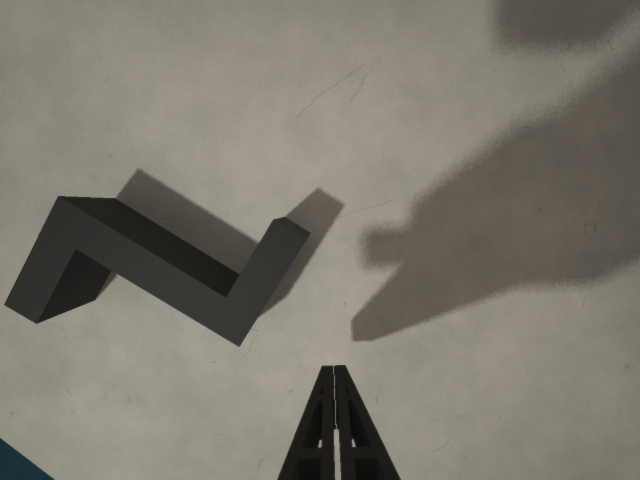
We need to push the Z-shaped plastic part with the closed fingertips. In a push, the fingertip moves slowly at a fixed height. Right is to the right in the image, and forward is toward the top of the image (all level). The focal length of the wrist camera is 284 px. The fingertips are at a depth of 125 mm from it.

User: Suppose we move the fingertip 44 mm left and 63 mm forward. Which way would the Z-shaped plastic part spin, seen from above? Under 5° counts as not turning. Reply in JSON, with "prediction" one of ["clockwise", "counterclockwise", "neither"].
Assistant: {"prediction": "counterclockwise"}

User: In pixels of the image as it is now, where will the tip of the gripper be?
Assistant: (229, 235)

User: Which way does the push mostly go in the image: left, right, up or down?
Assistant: up

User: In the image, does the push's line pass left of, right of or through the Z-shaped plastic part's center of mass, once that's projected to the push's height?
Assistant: Right of it
